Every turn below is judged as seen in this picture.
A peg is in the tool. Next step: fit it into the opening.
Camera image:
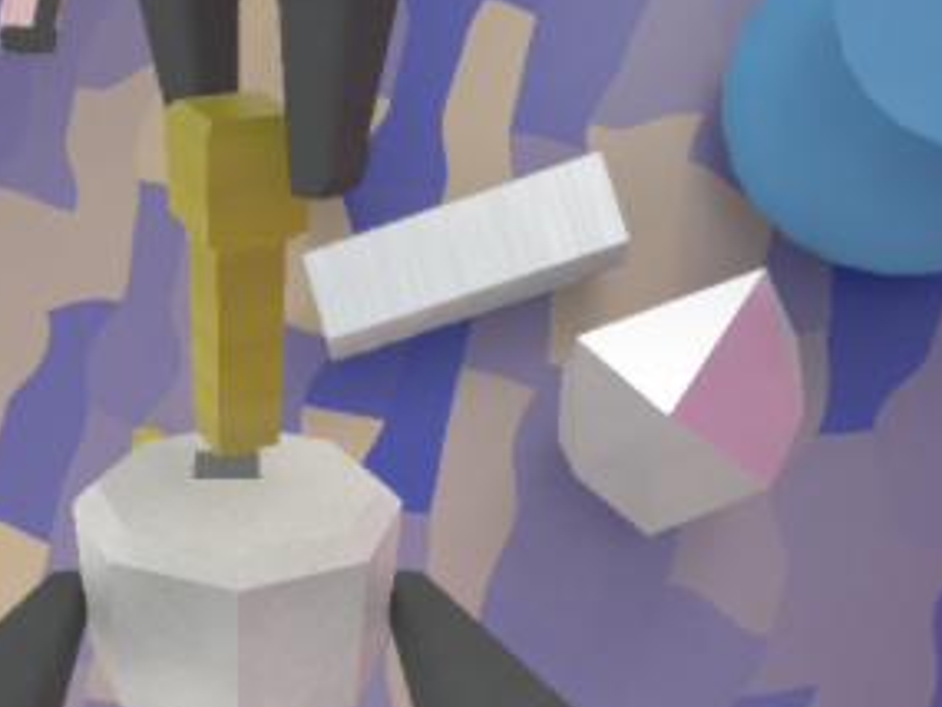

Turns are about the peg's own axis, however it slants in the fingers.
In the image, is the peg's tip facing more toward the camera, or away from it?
away
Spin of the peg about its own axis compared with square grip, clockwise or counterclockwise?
clockwise
